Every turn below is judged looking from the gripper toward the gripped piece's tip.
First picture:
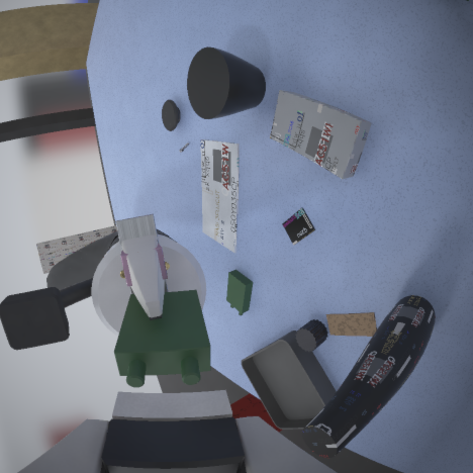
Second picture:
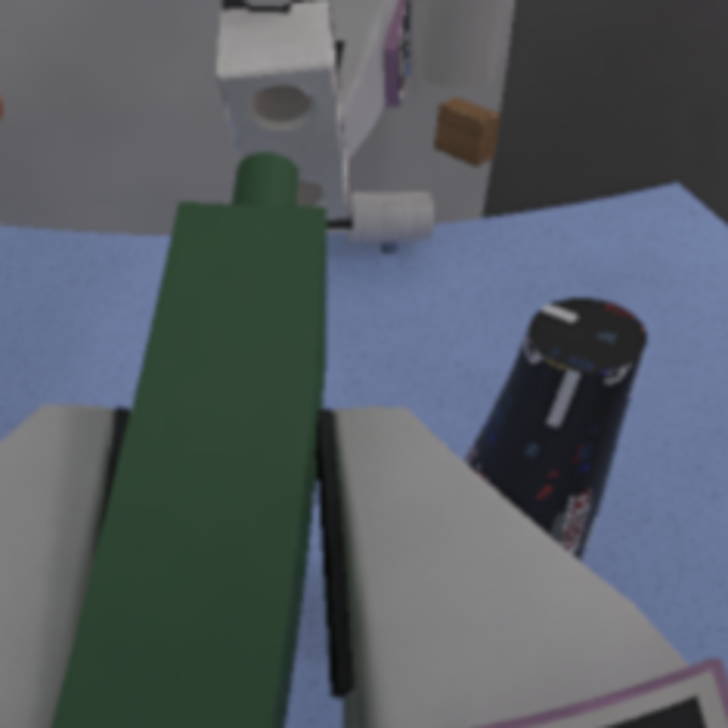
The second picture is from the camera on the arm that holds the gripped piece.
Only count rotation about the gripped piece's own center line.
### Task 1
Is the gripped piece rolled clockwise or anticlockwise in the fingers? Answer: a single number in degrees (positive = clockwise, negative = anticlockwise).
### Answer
-6
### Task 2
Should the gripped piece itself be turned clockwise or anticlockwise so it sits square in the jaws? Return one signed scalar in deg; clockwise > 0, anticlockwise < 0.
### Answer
6
